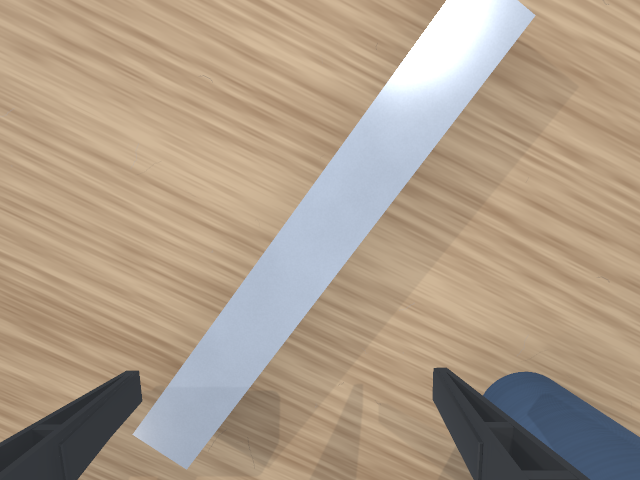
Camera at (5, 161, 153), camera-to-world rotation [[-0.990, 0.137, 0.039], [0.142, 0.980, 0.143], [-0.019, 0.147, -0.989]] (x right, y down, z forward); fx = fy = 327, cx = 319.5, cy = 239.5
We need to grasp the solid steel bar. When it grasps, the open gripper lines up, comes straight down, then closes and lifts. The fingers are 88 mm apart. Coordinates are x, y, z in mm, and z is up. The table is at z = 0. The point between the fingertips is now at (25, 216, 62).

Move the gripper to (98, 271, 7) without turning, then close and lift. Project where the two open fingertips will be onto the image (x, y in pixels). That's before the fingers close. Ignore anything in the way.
(87, 439) and (261, 438)

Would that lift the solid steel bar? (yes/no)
no

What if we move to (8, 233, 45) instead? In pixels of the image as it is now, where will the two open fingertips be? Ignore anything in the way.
(224, 397) and (471, 395)

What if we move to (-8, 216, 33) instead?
(265, 331) and (494, 328)

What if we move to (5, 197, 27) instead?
(228, 283) and (449, 280)

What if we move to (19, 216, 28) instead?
(202, 334) and (419, 331)

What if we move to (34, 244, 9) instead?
(197, 376) and (382, 374)

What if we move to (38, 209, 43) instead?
(132, 341) and (376, 338)
